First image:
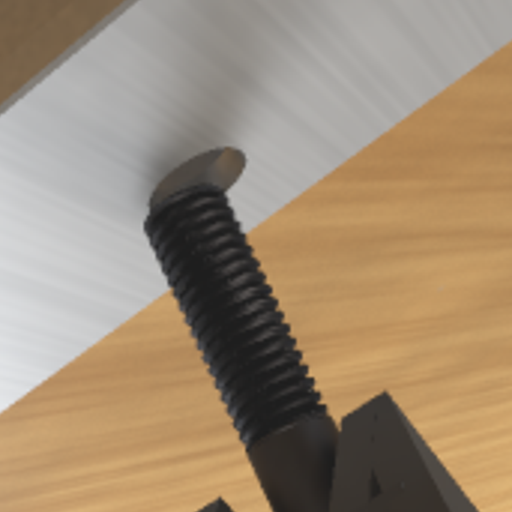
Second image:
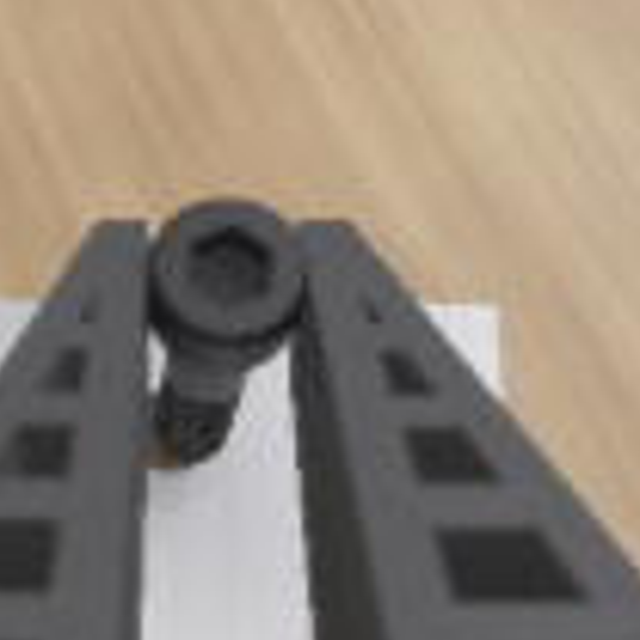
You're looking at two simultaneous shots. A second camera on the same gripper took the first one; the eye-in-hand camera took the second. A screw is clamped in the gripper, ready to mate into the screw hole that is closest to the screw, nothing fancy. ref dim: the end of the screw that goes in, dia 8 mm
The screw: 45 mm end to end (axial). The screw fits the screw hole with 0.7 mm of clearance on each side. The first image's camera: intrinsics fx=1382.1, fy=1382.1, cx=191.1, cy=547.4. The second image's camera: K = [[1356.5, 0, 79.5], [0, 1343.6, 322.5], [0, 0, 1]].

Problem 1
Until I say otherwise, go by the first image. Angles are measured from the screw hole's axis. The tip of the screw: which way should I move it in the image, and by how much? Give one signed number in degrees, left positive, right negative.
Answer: 4°
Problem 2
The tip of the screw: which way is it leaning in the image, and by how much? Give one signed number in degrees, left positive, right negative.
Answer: -4°
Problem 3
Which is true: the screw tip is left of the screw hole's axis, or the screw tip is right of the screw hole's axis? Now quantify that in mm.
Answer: left, 2.1 mm
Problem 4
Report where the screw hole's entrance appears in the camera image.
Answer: (197, 183)
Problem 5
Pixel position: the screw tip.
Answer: (183, 209)
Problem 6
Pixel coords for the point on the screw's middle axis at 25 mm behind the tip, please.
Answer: (303, 466)
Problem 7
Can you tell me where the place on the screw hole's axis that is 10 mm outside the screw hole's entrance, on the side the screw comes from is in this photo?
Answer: (251, 279)
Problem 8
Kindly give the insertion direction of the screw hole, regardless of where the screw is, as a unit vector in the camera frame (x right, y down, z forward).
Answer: [-0.45, -0.87, 0.22]
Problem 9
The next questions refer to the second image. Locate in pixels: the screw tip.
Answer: (191, 429)
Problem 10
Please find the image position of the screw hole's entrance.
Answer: (171, 430)
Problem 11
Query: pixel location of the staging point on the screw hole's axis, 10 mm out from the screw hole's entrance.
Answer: (170, 401)
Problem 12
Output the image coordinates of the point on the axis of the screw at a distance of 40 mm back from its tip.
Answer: (224, 290)
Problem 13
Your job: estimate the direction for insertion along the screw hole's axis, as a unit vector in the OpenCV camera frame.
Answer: [0.07, 0.36, 0.93]
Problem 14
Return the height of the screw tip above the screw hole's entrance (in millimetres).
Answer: 1.3 mm
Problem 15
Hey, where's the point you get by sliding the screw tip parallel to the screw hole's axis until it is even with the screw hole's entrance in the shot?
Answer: (191, 433)
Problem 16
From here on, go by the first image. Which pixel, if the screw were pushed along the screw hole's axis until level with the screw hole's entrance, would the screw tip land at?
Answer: (176, 197)
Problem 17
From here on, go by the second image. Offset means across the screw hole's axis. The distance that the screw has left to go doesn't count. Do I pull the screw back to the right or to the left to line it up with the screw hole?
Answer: left
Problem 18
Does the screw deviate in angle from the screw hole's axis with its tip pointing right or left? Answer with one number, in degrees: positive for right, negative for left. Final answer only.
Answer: -4
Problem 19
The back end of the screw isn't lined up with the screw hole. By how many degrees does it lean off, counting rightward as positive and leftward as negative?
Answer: +4°
